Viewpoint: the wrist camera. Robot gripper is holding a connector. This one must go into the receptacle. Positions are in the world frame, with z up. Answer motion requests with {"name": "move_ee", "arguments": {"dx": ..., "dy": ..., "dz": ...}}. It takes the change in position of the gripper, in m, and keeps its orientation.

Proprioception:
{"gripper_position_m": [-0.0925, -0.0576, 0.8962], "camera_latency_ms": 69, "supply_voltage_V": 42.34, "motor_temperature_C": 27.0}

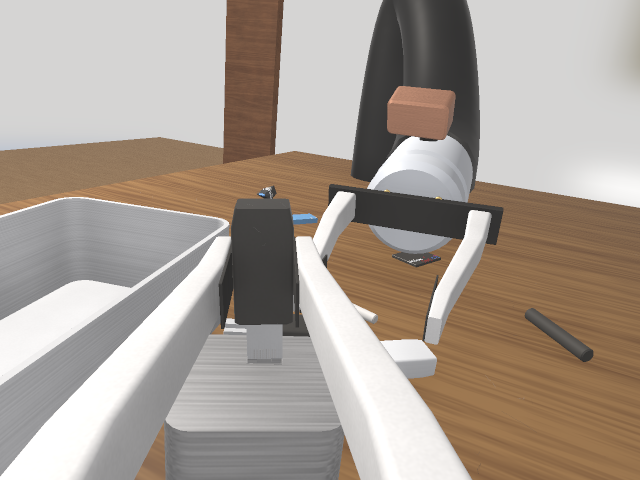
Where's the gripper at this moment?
[-0.0925, -0.0576, 0.8962]
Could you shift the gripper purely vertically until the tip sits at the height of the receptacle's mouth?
{"name": "move_ee", "arguments": {"dx": 0.0000, "dy": 0.0000, "dz": -0.0048}}
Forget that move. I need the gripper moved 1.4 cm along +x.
{"name": "move_ee", "arguments": {"dx": 0.0140, "dy": 0.0000, "dz": 0.0000}}
